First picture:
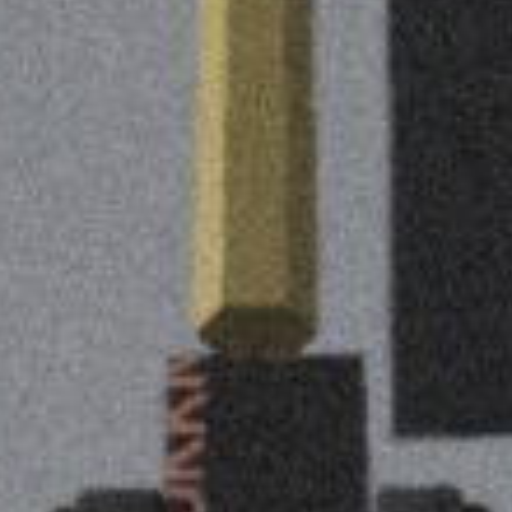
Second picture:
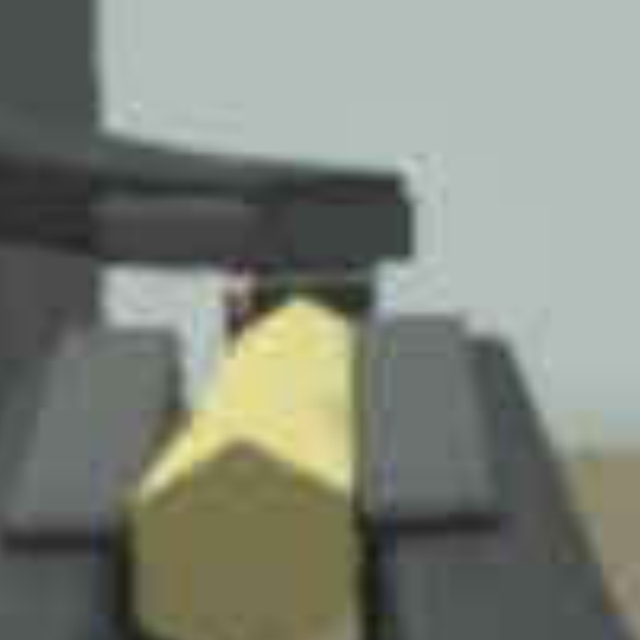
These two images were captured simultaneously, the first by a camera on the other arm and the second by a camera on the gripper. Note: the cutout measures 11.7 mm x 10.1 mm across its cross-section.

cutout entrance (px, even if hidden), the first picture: (269, 394)
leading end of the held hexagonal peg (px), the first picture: (256, 334)
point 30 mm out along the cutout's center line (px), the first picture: (268, 93)
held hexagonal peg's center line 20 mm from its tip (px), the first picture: (257, 134)
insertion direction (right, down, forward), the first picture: [0.03, 0.89, -0.46]
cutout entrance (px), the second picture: (303, 365)
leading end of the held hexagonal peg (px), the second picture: (302, 359)
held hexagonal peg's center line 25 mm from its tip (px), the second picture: (293, 392)
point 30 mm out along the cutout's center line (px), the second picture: (293, 404)
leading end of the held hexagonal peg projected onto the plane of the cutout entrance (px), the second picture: (303, 354)
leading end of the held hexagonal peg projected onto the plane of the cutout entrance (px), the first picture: (256, 395)
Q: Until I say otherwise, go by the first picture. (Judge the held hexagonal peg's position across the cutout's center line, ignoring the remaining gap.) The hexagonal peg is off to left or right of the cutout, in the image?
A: Left
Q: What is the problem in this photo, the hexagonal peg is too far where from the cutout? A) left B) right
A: A
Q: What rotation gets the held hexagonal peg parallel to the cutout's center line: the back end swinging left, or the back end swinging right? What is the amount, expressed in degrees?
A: left, 0.1°
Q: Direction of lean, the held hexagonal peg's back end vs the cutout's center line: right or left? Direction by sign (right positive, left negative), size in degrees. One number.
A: 0.1
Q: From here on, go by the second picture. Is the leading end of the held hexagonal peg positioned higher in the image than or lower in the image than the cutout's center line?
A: higher
